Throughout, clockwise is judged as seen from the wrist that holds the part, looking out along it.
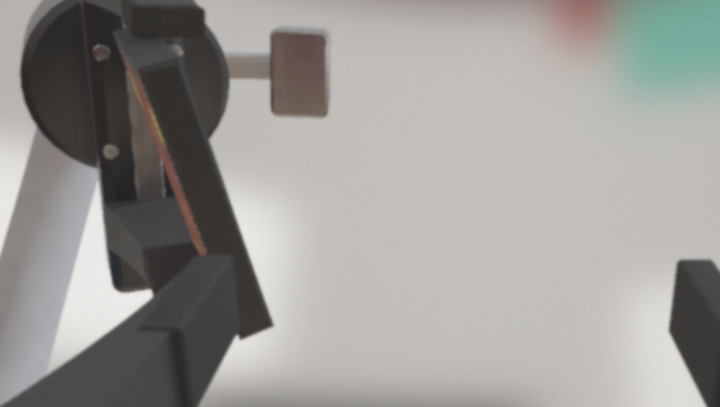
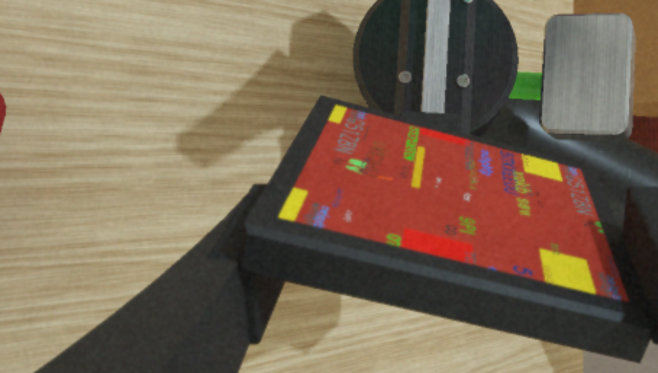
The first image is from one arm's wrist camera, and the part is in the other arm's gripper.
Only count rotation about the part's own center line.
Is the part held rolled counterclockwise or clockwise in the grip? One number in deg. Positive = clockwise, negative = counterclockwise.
15
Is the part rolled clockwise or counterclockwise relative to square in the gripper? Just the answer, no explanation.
clockwise
